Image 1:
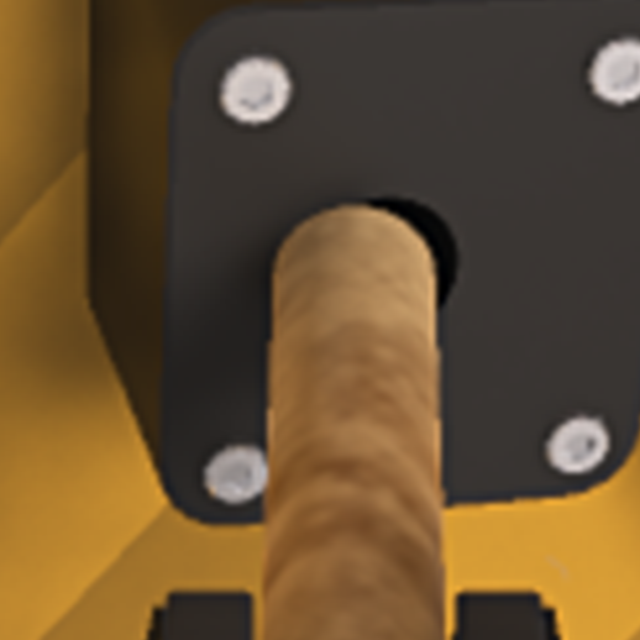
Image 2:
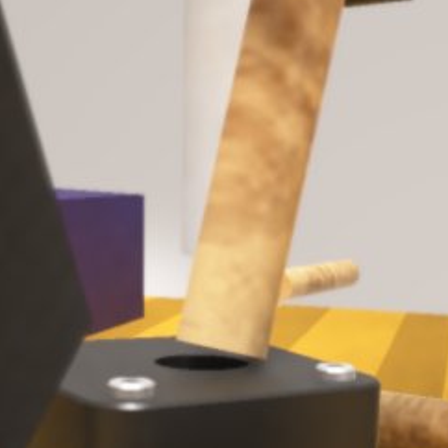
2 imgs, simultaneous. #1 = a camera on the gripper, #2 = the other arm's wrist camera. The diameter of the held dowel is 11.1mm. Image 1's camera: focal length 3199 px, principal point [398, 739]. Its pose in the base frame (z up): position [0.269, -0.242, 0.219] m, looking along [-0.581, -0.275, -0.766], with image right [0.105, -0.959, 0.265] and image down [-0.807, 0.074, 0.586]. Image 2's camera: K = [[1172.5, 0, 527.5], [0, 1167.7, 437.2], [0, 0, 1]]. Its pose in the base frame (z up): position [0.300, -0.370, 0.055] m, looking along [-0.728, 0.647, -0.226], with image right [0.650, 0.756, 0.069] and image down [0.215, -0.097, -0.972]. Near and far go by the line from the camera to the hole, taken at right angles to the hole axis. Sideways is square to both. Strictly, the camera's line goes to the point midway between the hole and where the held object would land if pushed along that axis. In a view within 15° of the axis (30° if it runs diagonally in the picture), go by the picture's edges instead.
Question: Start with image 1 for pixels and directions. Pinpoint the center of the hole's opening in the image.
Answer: [380, 271]

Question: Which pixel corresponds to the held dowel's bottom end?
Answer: [354, 277]

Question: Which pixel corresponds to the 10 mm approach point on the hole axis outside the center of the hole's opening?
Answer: [419, 341]

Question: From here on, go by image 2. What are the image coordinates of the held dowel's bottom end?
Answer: [221, 349]

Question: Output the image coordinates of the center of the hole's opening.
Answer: [201, 362]

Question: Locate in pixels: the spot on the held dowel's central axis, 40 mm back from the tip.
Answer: [289, 37]

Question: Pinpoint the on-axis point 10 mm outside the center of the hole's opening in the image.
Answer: [202, 282]

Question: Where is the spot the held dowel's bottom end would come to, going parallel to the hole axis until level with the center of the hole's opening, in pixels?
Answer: [221, 361]

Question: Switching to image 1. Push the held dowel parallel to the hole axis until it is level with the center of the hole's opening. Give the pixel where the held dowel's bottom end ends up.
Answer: [348, 266]

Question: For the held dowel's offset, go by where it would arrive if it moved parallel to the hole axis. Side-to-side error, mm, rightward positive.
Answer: -2 mm

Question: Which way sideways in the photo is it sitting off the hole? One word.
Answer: left

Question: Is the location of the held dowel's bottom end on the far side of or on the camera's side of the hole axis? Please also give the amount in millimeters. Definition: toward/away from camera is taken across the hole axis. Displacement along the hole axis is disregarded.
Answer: camera's side, 2 mm

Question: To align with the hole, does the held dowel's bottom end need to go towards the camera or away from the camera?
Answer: away

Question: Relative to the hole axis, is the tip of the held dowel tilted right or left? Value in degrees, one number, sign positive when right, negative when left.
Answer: 14
